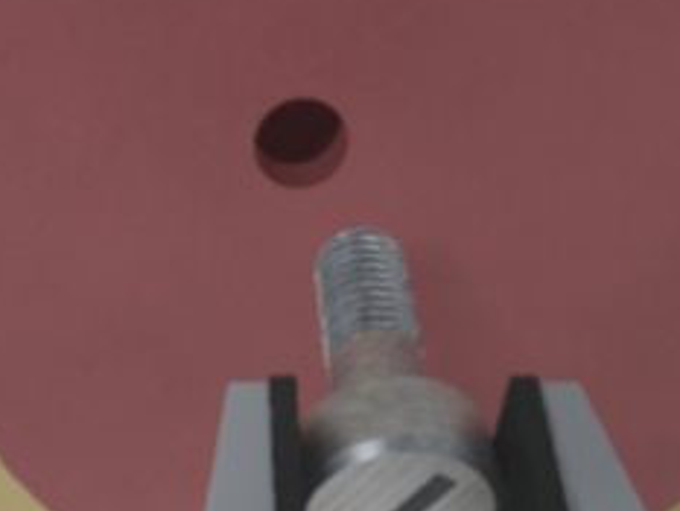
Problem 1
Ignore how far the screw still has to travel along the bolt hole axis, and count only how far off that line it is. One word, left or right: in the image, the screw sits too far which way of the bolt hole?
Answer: right
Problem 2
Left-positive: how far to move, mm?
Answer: 2.5 mm
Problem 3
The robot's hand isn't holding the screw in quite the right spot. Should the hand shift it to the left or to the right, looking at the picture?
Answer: It should shift it to the left.
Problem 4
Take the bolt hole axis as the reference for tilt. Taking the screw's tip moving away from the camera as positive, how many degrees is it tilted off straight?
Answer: -6°
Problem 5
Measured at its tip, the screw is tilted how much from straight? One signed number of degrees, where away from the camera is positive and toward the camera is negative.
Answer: -6°
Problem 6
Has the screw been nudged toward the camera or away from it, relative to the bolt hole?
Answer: Away from it
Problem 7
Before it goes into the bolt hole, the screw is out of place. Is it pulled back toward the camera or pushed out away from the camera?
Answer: Pushed out
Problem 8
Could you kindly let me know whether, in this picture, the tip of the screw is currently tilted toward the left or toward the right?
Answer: The tip is tilted toward the right.
